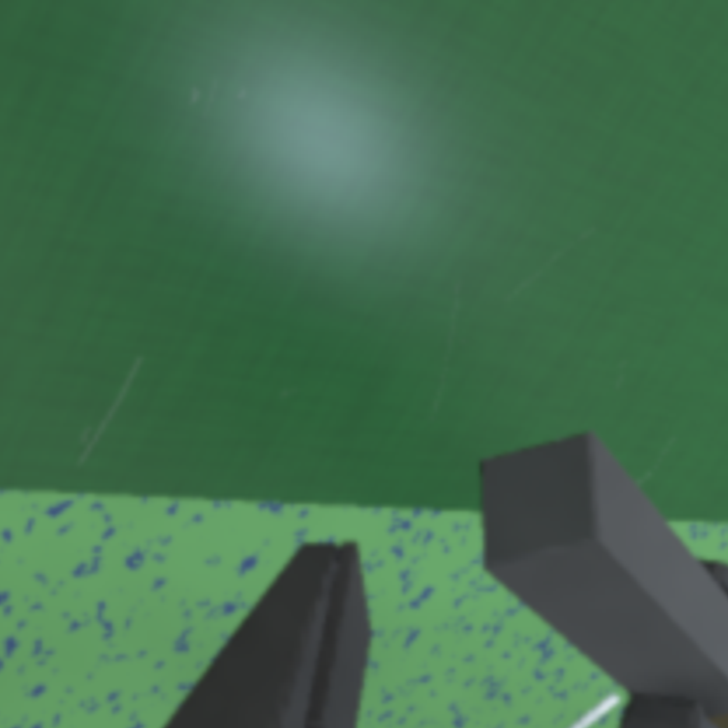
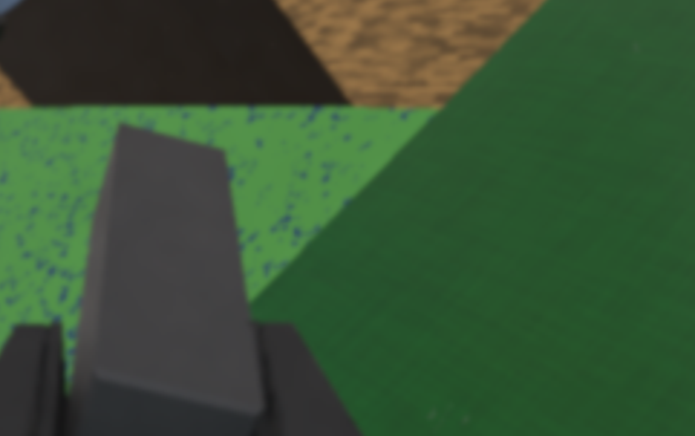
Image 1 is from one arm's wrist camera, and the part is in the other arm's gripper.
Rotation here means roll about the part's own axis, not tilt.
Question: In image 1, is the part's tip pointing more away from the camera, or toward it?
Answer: toward

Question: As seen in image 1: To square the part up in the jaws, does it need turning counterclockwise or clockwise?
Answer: clockwise

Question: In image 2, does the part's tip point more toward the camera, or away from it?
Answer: away

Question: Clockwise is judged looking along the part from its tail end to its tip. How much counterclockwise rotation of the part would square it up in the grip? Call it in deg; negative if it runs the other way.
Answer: 16

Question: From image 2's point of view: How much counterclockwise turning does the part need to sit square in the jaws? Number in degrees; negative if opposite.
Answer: 16
